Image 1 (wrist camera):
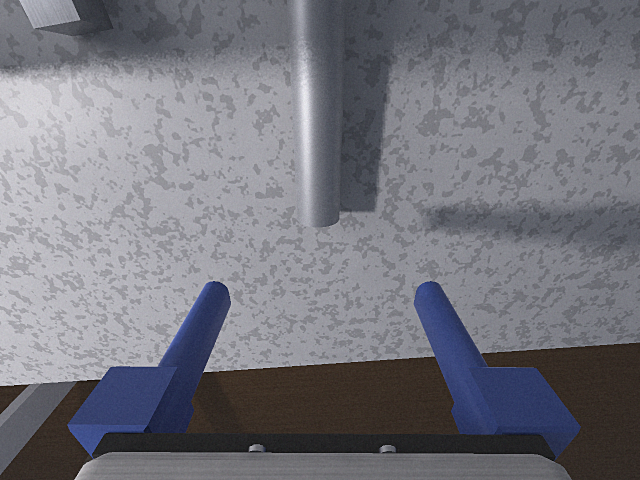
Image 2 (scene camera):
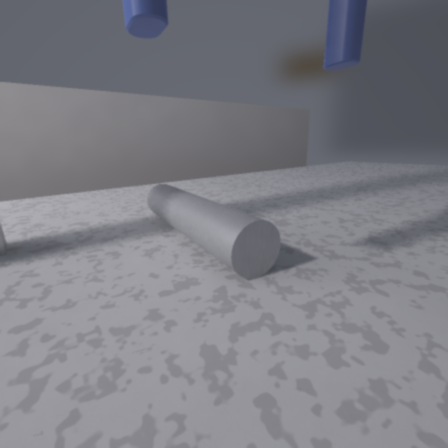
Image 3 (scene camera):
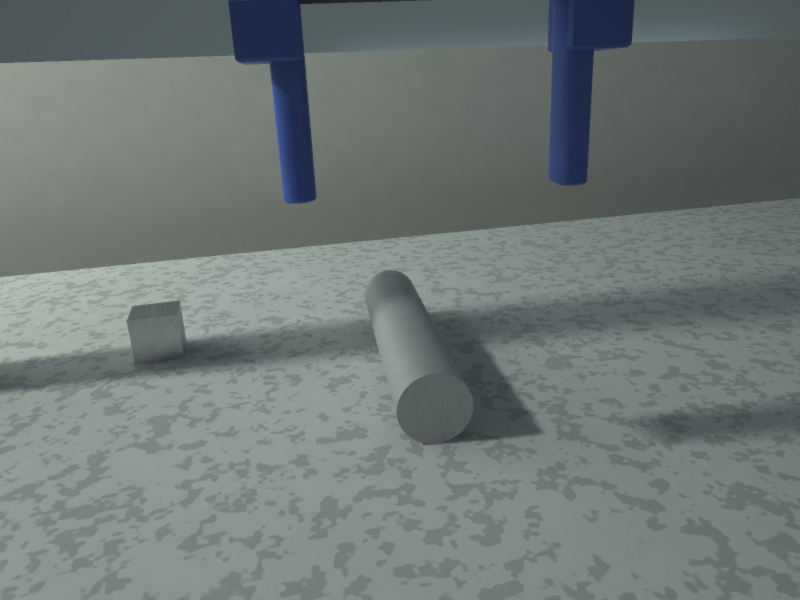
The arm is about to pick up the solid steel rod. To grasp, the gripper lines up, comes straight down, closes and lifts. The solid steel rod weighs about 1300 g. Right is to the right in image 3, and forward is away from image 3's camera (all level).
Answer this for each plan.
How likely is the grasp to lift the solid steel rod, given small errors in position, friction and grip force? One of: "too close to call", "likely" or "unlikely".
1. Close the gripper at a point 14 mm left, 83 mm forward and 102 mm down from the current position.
likely
